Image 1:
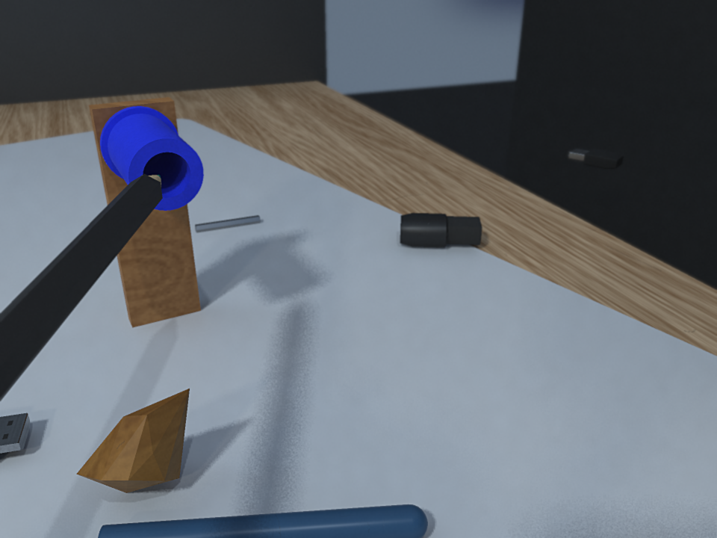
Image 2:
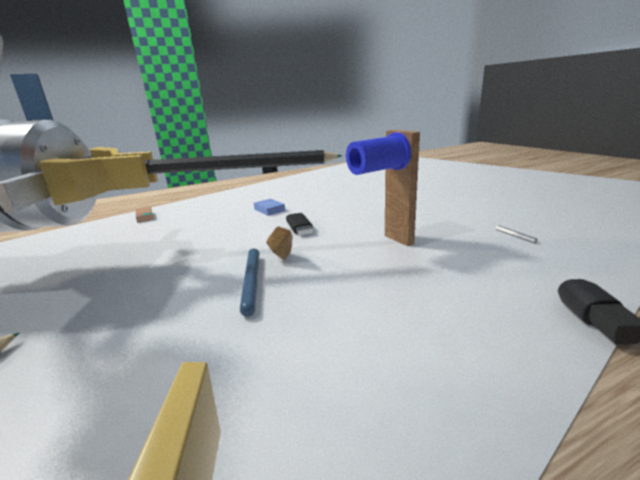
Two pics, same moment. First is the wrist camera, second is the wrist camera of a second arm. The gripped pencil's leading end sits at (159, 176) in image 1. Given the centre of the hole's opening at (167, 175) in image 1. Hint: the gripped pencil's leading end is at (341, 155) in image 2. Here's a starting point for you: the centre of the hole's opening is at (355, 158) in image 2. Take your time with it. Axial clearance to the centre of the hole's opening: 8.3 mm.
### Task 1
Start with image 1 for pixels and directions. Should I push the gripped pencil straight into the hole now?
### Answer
No. Swing the gripped pencil's rear end 29° right, pivoting on its leading end. Move the gripped pencil 0.40 cm right and 0.27 cm down in the image. Then push it straight in.
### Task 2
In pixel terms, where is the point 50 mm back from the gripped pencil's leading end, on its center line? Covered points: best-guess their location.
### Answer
(97, 245)
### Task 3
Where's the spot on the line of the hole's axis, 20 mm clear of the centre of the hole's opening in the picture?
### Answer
(184, 194)
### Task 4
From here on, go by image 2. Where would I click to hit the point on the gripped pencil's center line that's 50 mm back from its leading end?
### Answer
(269, 159)
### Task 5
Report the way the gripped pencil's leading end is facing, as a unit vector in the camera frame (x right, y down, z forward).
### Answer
[1.00, -0.06, 0.02]
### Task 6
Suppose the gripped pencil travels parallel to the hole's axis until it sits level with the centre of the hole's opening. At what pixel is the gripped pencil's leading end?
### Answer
(351, 154)
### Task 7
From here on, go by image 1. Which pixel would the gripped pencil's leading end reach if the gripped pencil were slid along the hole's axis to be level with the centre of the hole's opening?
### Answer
(152, 168)
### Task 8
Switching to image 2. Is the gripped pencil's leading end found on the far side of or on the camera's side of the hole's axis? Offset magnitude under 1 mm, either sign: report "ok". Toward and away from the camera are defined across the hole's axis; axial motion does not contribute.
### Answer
Far side
